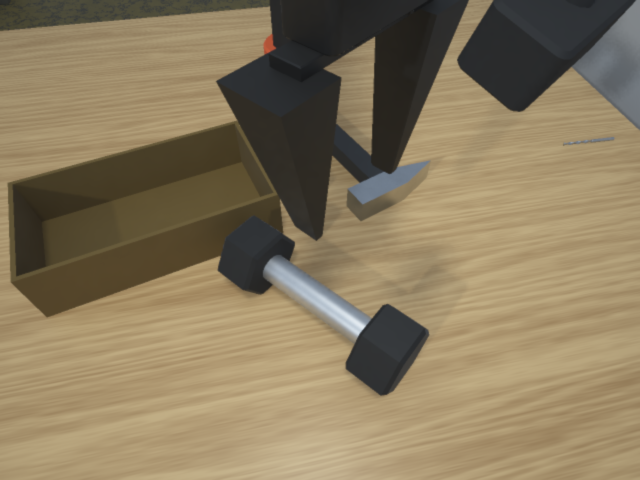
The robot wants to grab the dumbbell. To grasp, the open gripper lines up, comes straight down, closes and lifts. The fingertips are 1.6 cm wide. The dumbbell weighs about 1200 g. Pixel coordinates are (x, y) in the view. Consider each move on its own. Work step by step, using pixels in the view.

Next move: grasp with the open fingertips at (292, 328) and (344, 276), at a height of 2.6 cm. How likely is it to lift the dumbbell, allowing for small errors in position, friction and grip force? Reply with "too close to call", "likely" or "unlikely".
Way in: clear.
The fingers overlap it by 1.5 cm from their tips.
Width at the pads: 2.4 cm
Once gripped, the pads press on it head-on.
Weight: about 1200 g
Center of mass: (317, 298), 0.1 cm horizontally from the middle of where it's gripped
The pads can hold that.
Answer: likely

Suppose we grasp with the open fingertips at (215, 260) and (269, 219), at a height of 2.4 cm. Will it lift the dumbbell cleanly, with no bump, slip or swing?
Way in: a finger hits the tray at (265, 195).
Answer: No.

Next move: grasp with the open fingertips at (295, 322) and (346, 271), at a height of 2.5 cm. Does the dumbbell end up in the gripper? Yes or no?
Way in: clear.
The fingers overlap it by 1.5 cm from their tips.
Width at the pads: 2.3 cm
Once gripped, the pads press on it head-on.
Weight: about 1200 g
Center of mass: (317, 298), 0.1 cm horizontally from the middle of where it's gripped
The pads can hold that.
Answer: Yes
